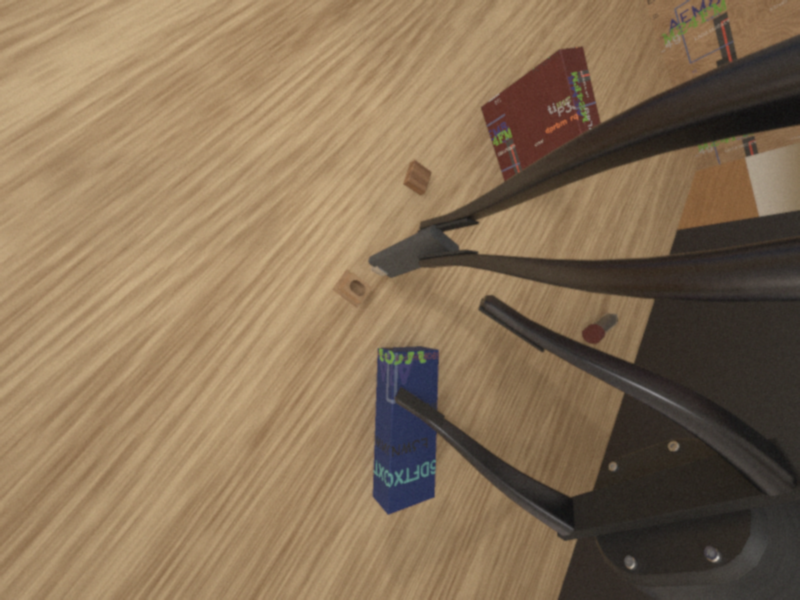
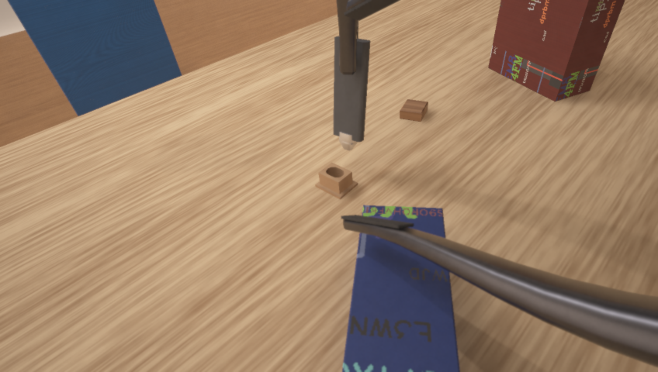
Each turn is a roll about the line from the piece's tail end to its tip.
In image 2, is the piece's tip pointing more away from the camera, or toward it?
Away
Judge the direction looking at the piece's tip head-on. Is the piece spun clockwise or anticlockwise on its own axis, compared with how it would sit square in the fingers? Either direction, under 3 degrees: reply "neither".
Anticlockwise
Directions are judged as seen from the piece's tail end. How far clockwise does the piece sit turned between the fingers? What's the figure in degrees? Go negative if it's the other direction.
28
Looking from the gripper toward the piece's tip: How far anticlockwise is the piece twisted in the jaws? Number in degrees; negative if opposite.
-28
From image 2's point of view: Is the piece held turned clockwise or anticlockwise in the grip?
Clockwise
